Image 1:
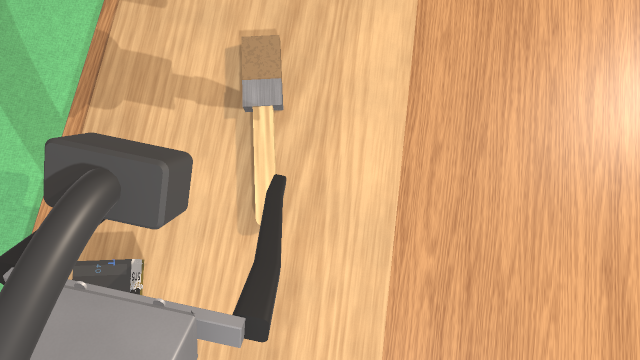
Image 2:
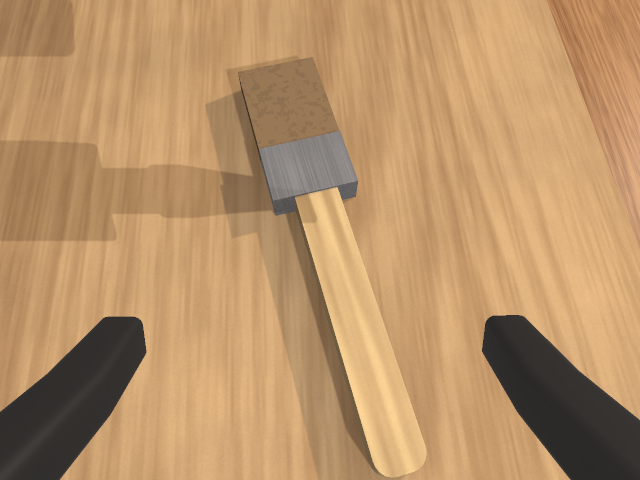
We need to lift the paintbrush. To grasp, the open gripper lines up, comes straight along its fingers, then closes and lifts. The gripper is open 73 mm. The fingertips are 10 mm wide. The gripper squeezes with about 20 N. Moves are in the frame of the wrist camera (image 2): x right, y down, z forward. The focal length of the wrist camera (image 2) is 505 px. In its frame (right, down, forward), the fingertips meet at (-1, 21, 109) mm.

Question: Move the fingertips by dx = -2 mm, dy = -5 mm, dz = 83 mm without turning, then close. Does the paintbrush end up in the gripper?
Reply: Yes.
